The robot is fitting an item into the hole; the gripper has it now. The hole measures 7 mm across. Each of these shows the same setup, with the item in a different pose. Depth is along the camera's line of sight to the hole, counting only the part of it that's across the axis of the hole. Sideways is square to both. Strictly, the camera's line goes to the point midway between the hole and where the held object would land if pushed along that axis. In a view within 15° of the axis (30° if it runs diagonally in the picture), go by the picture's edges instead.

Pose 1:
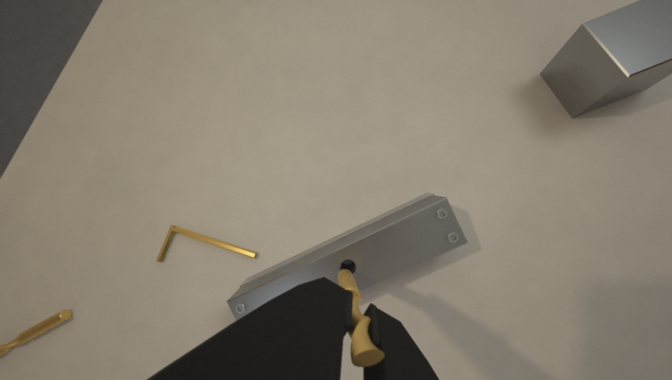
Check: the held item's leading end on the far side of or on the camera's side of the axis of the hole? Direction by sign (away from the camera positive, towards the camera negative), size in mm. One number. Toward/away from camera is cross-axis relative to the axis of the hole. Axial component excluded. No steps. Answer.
2
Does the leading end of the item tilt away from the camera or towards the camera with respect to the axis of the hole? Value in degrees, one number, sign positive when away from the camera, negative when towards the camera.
6.0
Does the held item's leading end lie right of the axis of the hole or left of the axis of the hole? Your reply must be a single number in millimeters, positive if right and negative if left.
-2
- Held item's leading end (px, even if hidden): [344, 276]
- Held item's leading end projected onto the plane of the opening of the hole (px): [344, 272]
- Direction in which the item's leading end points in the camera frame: [-0.04, 0.08, 1.00]
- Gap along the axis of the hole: 5 mm

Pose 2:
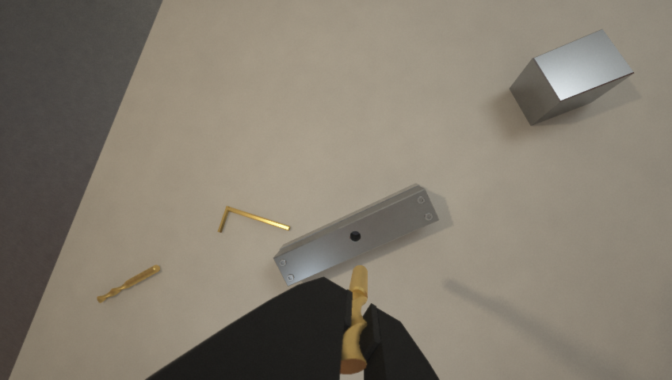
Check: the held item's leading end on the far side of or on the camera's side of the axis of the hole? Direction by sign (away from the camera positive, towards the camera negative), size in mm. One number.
-1
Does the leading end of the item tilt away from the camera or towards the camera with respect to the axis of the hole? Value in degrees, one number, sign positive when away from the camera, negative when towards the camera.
7.6
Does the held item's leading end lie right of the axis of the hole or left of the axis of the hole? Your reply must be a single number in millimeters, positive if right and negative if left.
3
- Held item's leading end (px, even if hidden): [360, 272]
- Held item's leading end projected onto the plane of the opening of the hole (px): [359, 234]
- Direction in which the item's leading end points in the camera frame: [0.12, 0.02, 0.99]
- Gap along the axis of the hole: 59 mm

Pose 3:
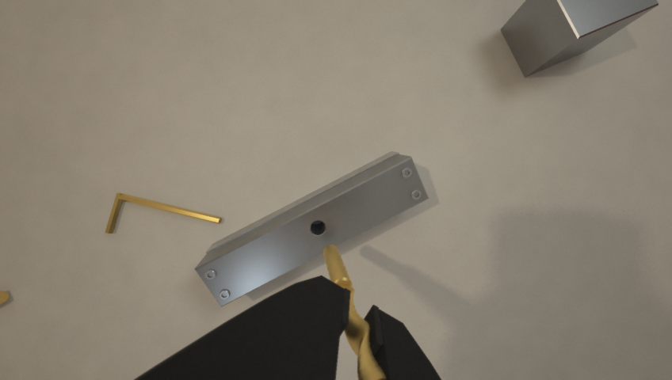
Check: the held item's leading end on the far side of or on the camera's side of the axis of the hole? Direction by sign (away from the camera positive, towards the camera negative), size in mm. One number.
8
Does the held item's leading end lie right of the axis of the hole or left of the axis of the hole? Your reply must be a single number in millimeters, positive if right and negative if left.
3
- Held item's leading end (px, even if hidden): [330, 251]
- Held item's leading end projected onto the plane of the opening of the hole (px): [328, 242]
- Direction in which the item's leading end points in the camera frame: [-0.16, -0.19, 0.97]
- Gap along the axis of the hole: 10 mm

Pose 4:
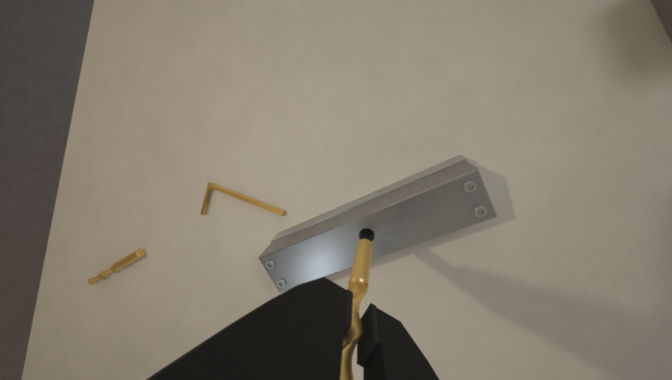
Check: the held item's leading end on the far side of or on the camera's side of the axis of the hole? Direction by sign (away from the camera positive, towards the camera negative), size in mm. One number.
0
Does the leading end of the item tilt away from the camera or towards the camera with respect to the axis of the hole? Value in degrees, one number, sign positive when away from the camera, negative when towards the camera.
0.1
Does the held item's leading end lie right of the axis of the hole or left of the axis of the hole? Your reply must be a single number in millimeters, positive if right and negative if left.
0
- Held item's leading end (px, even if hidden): [364, 244]
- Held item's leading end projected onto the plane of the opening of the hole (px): [366, 235]
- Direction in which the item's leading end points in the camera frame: [0.18, -0.28, 0.94]
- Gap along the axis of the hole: 9 mm

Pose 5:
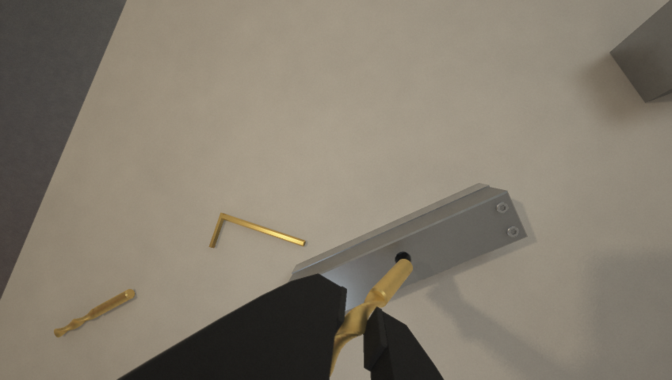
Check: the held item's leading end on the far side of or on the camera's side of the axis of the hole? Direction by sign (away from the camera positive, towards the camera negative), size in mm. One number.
-2
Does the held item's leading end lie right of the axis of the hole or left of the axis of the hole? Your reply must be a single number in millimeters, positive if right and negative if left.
0
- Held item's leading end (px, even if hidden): [405, 266]
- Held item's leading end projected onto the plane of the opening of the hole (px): [400, 255]
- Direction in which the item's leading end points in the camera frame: [0.53, -0.12, 0.84]
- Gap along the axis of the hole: 12 mm

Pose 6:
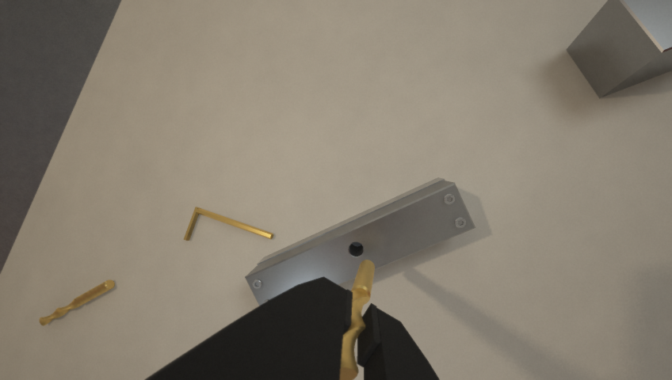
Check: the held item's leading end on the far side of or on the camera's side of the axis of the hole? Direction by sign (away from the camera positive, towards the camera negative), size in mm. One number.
4
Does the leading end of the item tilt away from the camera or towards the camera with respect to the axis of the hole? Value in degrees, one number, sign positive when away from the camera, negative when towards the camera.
2.7
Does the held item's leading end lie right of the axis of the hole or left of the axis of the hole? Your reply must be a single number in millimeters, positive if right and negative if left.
5
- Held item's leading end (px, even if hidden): [367, 266]
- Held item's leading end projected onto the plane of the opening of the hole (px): [367, 258]
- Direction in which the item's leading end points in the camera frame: [0.19, -0.04, 0.98]
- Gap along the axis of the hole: 11 mm

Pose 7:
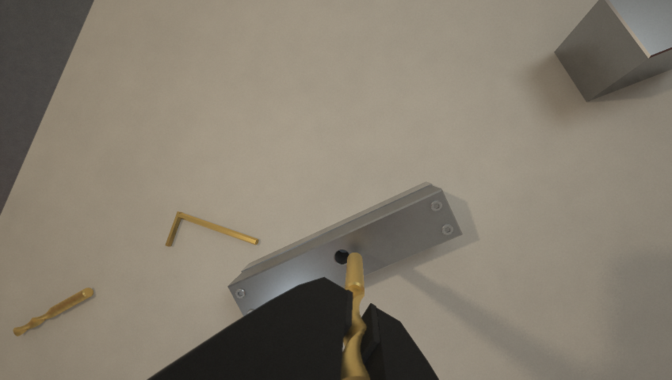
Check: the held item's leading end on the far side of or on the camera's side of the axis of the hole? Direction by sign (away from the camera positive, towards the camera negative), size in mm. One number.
-2
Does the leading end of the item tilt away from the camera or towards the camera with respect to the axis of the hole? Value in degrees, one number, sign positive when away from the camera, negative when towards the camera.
-0.2
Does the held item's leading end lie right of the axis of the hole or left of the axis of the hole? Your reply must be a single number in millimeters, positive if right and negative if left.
6
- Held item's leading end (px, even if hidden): [354, 259]
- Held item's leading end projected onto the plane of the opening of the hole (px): [355, 253]
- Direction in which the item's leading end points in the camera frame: [0.07, -0.11, 0.99]
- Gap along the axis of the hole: 7 mm

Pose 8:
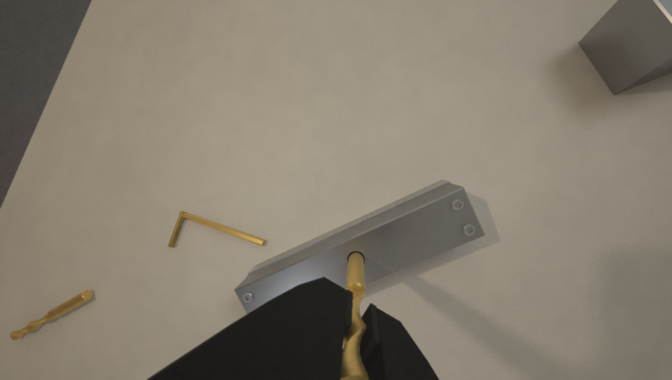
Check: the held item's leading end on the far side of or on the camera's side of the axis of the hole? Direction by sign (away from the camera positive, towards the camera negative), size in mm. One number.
0
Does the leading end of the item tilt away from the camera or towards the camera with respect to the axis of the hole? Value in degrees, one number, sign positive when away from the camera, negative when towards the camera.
0.0
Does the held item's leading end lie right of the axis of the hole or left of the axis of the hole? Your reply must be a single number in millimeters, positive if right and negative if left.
0
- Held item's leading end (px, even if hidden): [356, 259]
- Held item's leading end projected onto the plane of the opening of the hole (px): [356, 259]
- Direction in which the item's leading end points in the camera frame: [0.09, -0.11, 0.99]
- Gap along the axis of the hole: 0 mm
